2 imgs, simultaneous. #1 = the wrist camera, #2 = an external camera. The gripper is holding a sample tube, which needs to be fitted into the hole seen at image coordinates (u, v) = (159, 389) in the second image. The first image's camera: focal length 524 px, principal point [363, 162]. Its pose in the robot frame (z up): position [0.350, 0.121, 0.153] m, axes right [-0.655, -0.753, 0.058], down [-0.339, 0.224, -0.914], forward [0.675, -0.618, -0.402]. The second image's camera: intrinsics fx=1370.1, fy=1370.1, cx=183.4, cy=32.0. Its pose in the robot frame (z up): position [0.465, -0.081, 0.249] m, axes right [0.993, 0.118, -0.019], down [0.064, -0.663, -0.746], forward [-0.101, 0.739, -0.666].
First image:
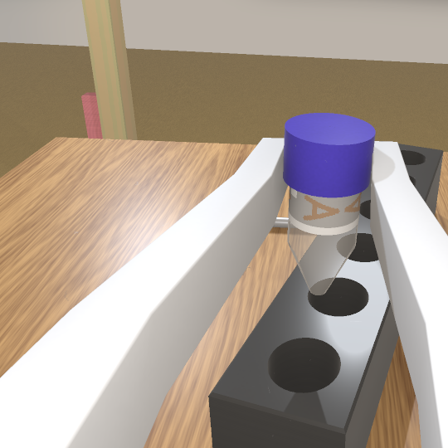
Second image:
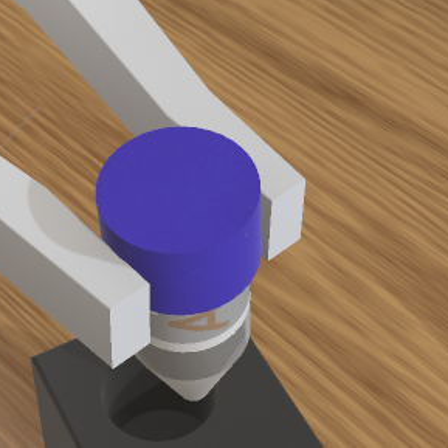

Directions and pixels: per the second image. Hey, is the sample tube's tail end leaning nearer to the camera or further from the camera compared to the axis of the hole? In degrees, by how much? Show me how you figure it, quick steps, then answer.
If it were straight, the sample tube would be seen about 34° from end-on
It's seen about 32° from end-on
Its tail end leans 34 - 32 = 2° nearer to the camera, so its bottom points further from the camera
=> Nearer, 2°

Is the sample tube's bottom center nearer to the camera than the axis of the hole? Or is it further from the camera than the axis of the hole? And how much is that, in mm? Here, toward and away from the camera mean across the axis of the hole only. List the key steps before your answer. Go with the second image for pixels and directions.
The second image: bottom at [193, 388], hole at [159, 389]
The first image: bottom at [318, 290], hole at [304, 363]
Let g be the gap along the axis, d the offset away from the second image's camera, and s the offset to the right in the second image
s ≈ 5.8 mm
In the second image it looks -0.1 mm out along the axis: 0.55 g + 0.83 d - 0.02 s = -0.1
In the first image it looks 19.8 mm out along the axis: 0.71 g - 0.5 d + 0.5 s = 19.8
Solving: g = 16.2 mm, d = -10.7 mm
=> Nearer, 10.7 mm

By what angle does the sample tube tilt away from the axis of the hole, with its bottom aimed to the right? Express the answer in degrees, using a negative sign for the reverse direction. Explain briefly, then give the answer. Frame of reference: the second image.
Bottom at [193, 388]
50 mm back along its center line: [177, 188]
If it were straight, that would be at [188, 181]
The difference has a component of 10.9 px to the left
At about 7.23 px/mm, that's 10.9 / 7.23 = 1.5 mm
Its tail end leans asin(1.5 / 50) = 2° that way, so its bottom points to the right
=> 2
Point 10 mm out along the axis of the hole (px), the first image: [304, 335]
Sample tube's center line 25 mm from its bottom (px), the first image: [323, 215]
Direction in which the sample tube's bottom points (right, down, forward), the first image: [-0.10, 0.91, 0.40]
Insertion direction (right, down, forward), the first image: [-0.06, 0.91, 0.40]
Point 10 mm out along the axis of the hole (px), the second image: [157, 356]
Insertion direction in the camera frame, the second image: [0.02, 0.75, 0.67]
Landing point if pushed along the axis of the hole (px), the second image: [195, 442]
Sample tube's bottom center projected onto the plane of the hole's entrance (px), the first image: [316, 334]
